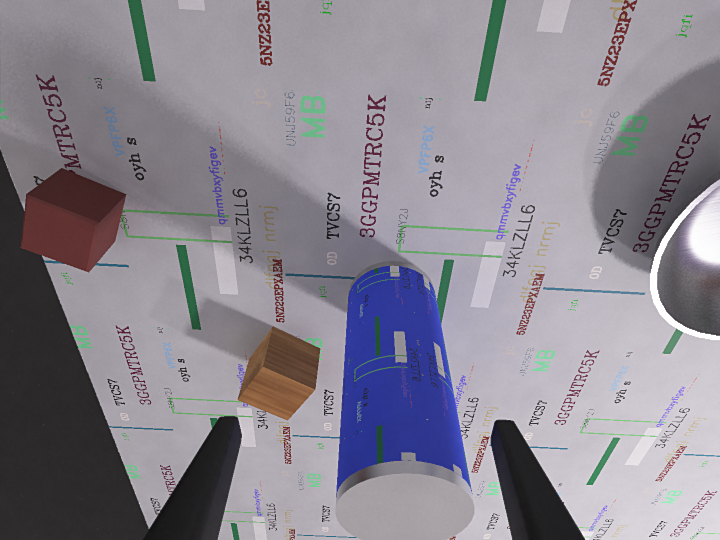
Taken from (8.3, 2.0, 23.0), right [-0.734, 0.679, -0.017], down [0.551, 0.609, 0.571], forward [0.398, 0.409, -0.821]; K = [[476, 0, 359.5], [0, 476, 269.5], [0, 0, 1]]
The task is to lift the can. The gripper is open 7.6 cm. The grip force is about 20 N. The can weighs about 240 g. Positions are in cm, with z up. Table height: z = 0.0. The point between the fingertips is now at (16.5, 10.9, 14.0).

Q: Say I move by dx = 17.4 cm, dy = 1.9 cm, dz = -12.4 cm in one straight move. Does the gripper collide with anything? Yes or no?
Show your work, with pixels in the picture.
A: Path of the gripper's tip: (365, 428) to (196, 393)
Height above the table: 14.0 cm to 1.6 cm
After 4.2 cm, a finger hits the can at (417, 474).
Answer: Yes

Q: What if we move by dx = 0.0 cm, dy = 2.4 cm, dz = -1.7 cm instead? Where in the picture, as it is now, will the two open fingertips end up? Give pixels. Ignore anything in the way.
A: (305, 418) and (521, 421)

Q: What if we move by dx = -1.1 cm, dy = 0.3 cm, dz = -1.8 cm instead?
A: (280, 370) and (515, 373)

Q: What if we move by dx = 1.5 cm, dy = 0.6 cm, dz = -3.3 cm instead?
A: (246, 376) and (448, 378)

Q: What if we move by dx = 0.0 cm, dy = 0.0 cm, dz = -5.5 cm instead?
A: (271, 310) and (463, 312)

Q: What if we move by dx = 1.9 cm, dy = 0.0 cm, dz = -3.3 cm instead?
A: (228, 373) and (430, 375)

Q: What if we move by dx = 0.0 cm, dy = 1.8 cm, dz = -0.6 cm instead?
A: (287, 436) and (519, 439)

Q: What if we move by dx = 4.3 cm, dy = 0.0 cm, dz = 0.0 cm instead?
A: (160, 479) and (384, 483)

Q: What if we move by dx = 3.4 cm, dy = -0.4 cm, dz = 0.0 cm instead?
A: (165, 466) and (398, 469)
